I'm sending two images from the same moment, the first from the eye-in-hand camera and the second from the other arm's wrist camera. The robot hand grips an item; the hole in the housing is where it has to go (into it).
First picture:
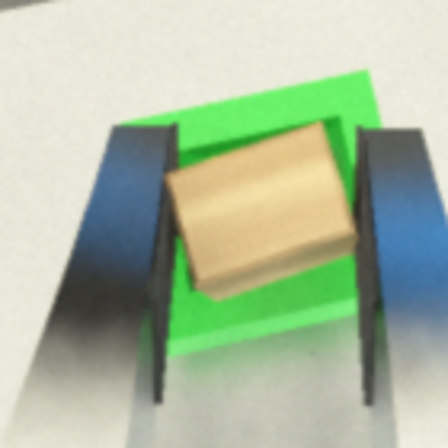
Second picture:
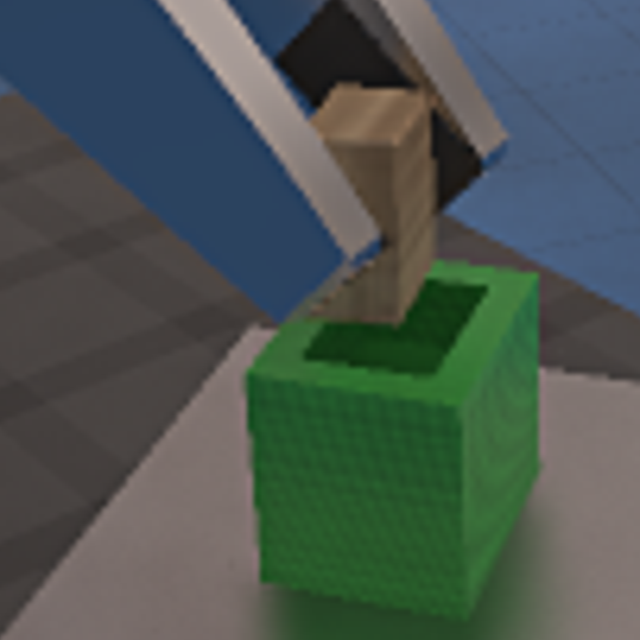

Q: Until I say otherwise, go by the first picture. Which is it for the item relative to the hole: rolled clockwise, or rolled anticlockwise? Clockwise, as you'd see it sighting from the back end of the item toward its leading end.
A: anticlockwise
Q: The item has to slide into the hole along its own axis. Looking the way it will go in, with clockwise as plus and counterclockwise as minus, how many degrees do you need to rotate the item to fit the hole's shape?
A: +6°
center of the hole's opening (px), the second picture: [396, 321]
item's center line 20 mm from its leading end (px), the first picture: [260, 204]
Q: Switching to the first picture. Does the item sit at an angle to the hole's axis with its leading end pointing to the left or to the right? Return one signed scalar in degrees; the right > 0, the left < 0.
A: 5
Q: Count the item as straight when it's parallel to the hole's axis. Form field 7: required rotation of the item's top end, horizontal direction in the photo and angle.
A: Right, 5°
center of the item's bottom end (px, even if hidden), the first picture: [274, 225]
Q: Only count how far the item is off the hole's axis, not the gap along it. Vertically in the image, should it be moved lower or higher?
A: Higher
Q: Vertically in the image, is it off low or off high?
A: Low
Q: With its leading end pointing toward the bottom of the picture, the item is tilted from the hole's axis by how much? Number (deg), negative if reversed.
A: -1
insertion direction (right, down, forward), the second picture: [0.03, 0.87, 0.48]
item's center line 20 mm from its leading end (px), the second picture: [365, 124]
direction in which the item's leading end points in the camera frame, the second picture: [0.01, 0.91, 0.42]
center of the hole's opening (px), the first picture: [266, 201]
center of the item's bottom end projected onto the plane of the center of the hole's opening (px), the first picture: [274, 229]
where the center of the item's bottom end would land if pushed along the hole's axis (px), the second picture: [369, 318]
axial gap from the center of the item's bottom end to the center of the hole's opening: 3 mm
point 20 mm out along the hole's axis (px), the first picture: [267, 173]
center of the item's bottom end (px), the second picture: [368, 293]
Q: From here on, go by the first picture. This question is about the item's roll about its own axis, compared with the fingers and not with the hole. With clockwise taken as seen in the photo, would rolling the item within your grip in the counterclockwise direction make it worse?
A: Yes
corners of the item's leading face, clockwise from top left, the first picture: [195, 204], [326, 159], [354, 248], [221, 294]
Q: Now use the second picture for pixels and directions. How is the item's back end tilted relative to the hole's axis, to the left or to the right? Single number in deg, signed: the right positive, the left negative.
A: 2
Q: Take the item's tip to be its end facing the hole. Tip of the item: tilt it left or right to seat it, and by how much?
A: Right by 2°
